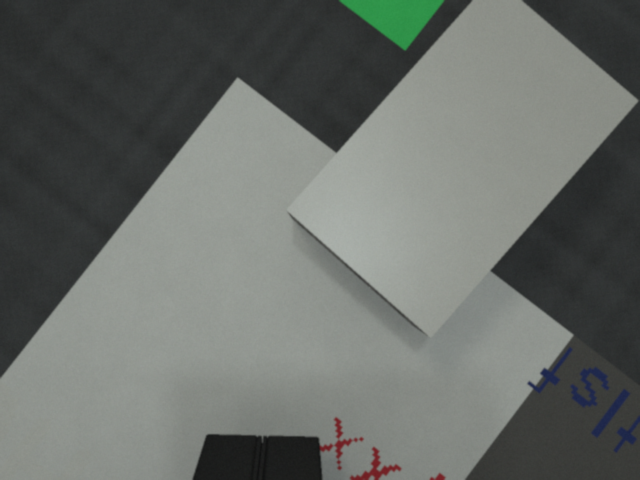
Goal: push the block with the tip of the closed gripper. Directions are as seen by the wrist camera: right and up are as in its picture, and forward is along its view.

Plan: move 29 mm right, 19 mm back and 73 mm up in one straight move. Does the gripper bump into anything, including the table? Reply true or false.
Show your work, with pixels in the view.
Path of the gripper's tip: (264, 471) to (447, 28)
Height above the table: 7 mm to 29 mm
After 30 mm, a finger hits the block at (384, 296).
Answer: true

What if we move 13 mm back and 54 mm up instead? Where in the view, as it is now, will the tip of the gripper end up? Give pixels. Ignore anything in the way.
(257, 161)
